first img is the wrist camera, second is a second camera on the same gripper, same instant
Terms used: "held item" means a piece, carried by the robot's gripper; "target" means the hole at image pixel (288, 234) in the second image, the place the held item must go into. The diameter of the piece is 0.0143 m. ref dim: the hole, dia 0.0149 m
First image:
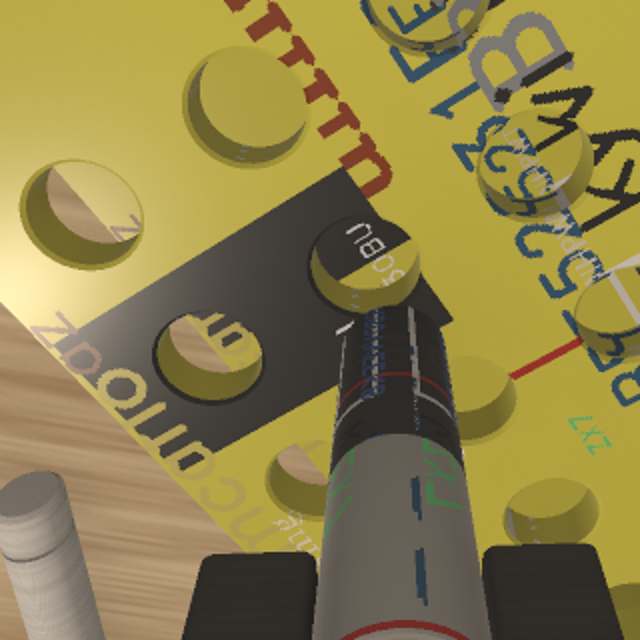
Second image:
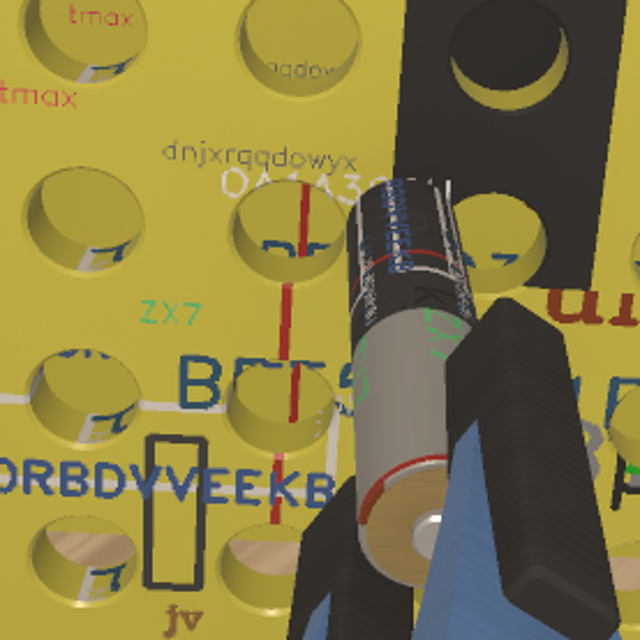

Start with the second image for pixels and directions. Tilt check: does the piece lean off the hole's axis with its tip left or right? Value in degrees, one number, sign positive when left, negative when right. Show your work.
Tip at (401, 225)
30 mm back along its center line: (420, 379)
If it were straight, that would be at (401, 367)
The difference has a component of 20.5 px right
At about 9.57 px/mm, that's 20.5 / 9.57 = 2.1 mm
Its back end leans asin(2.1 / 30) = 4° that way, so its tip points left
So: 4
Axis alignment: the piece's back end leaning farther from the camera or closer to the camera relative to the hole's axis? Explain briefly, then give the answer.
Tip at (401, 225)
30 mm back along its center line: (420, 379)
If it were straight, that would be at (401, 367)
The difference has a component of 10.8 px farther from the camera
At about 8.37 px/mm, that's 10.8 / 8.37 = 1.3 mm
Its back end leans asin(1.3 / 30) = 2° that way, so its tip points closer to the camera
So: farther
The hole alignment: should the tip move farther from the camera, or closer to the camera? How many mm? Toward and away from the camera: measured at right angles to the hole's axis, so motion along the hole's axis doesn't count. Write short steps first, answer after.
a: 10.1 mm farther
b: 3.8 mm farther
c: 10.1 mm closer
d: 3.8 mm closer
The second image: tip at (401, 225), hole at (288, 234)
The first image: tip at (394, 350), hole at (466, 402)
Let g be the gap along the axis, d the offset away from the second image's camera, and s the offset to the right in the second image
s ≈ 14.5 mm
In the second image it looks -3.5 mm out along the axis: 0.49 g + 0.87 d - 0.08 s = -3.5
In the first image it looks -8.1 mm out along the axis: 0.63 g - 0.29 d - 0.72 s = -8.1
Solving: g = 2.0 mm, d = -3.8 mm
So: b
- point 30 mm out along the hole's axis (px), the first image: (496, 586)
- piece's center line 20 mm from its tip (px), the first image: (396, 443)
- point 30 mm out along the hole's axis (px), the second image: (261, 376)
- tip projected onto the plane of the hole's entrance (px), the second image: (401, 218)
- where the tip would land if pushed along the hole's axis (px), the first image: (393, 342)
